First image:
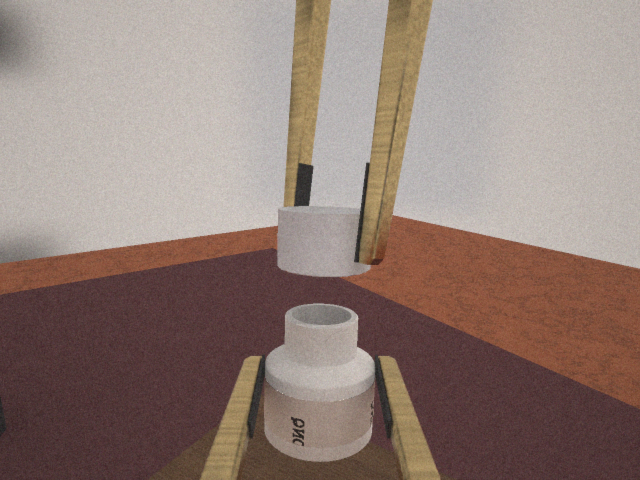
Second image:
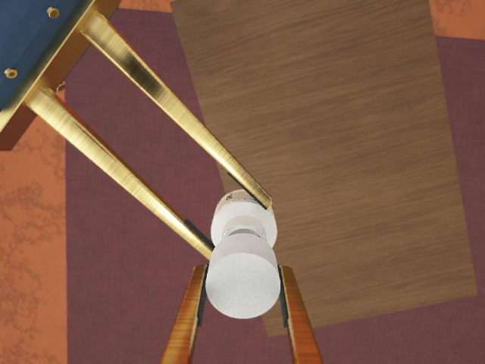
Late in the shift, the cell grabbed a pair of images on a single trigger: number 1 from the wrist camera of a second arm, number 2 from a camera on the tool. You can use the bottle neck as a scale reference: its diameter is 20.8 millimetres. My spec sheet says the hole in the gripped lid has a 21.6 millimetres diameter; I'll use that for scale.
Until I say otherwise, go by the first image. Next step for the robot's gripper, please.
It's lined up and straight, so guide it straight on.
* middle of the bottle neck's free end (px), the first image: [321, 314]
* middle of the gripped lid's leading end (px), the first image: [323, 266]
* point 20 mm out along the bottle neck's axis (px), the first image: [323, 245]
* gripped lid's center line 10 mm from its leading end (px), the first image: [324, 230]
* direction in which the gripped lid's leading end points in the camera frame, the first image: [-0.03, 0.99, 0.15]
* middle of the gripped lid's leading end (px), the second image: [243, 263]
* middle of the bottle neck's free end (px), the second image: [243, 246]
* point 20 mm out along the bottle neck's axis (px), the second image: [243, 271]
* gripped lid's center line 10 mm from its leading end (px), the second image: [243, 277]
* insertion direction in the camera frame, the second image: [0.01, -0.26, 0.96]
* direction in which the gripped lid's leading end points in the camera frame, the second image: [0.01, -0.26, 0.96]
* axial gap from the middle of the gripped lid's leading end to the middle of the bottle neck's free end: 14 mm
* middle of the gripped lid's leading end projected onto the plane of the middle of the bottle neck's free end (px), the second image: [243, 246]
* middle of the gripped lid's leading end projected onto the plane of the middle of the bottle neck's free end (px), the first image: [322, 314]

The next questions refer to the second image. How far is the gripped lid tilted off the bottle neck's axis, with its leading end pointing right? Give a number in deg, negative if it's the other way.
0
